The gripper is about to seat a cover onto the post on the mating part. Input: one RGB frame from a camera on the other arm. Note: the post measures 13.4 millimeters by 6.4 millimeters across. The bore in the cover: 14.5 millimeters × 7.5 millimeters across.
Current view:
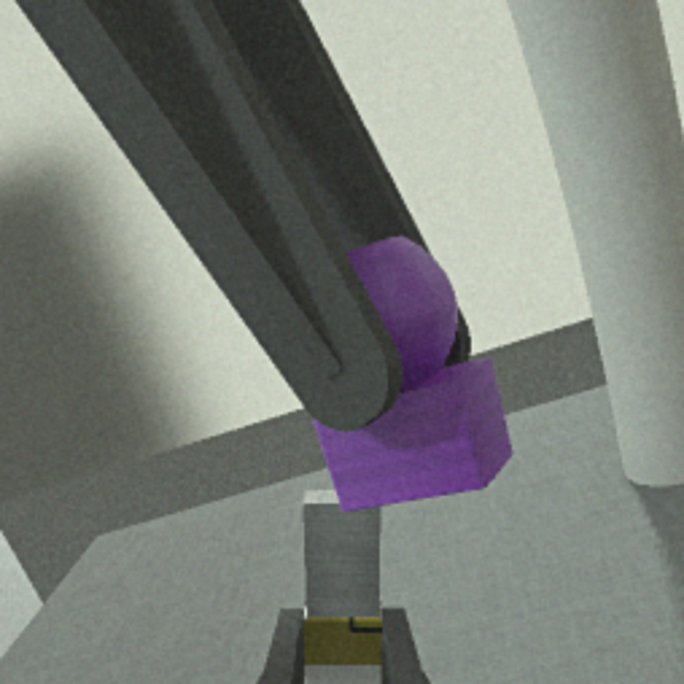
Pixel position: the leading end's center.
[428, 483]
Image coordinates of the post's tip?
[341, 497]
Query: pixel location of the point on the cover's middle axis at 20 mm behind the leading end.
[395, 360]
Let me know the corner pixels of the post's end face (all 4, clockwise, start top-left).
[304, 490], [379, 490], [380, 503], [303, 504]
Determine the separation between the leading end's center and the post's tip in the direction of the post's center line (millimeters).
6.3
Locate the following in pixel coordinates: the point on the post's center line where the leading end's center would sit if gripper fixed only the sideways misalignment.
[341, 463]
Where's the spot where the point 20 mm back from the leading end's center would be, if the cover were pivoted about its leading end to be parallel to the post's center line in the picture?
[434, 357]
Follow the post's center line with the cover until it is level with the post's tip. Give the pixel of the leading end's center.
[426, 519]
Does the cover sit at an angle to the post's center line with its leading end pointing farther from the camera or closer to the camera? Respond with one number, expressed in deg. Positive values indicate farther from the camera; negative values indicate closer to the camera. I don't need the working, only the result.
-7.3
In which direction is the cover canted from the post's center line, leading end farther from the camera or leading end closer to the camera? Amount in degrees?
7.3 degrees closer
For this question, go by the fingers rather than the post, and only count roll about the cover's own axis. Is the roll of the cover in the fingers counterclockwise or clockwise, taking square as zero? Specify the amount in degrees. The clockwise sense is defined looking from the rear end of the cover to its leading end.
7.4 degrees counterclockwise
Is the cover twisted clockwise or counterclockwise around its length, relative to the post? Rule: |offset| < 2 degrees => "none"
Clockwise
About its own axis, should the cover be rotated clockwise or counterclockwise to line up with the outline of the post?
Counterclockwise
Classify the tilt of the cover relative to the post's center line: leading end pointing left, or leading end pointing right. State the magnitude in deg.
16.8 degrees right
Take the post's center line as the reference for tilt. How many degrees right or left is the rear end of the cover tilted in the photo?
16.8° left.
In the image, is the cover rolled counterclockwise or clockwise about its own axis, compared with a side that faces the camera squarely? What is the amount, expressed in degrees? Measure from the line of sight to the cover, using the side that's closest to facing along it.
22.9 degrees clockwise
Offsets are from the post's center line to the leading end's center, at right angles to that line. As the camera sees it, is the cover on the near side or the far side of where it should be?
the near side
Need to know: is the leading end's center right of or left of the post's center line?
Right
